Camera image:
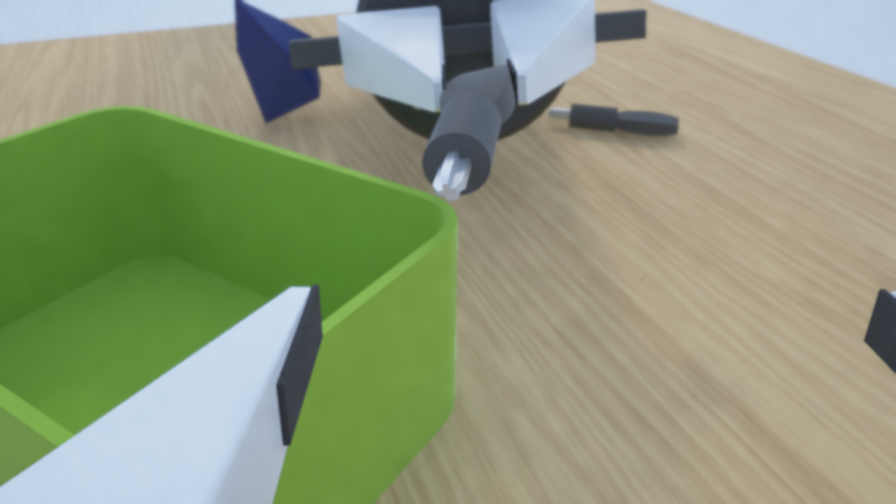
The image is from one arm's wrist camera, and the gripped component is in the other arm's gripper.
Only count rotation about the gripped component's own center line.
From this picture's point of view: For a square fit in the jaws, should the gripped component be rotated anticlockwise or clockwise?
clockwise
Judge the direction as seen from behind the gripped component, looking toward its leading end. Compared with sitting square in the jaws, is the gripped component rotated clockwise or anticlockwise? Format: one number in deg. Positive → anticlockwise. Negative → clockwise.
-11
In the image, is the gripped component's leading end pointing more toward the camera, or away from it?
toward
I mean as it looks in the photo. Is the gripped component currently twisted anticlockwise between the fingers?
yes
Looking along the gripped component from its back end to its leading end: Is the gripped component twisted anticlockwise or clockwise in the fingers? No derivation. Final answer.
clockwise
